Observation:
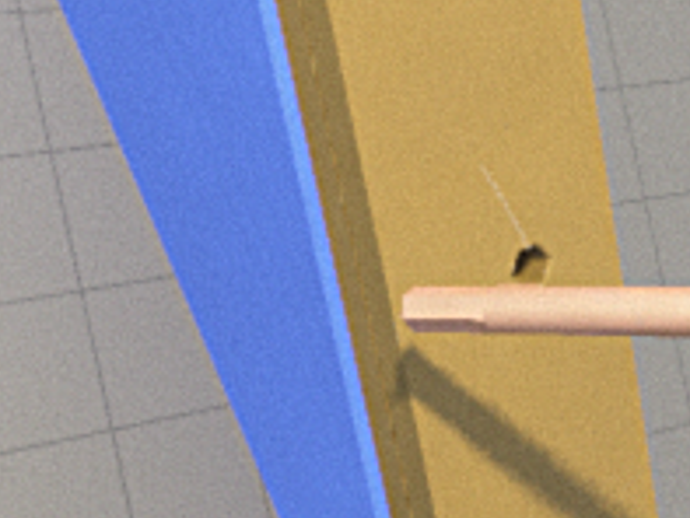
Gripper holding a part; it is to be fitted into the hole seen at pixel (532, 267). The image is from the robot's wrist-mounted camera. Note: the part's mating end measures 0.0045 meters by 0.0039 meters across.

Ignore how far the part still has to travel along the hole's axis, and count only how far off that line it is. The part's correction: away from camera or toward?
Away from the camera.
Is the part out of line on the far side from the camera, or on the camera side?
On the camera side, 20.7 mm.
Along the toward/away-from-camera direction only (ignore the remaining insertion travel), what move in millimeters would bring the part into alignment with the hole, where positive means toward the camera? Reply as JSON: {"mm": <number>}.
{"mm": -20.7}
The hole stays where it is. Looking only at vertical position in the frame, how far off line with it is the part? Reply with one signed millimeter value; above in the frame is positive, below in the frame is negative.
-7.9 mm
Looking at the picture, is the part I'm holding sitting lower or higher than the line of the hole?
lower
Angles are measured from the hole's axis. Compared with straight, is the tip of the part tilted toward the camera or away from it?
The tip is tilted 13° toward the camera.
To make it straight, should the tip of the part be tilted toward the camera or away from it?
The tip should be tilted 13° away from the camera.
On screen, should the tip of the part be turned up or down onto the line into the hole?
up
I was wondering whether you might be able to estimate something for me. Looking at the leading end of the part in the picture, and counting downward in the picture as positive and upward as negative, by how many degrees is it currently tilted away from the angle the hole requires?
+15°
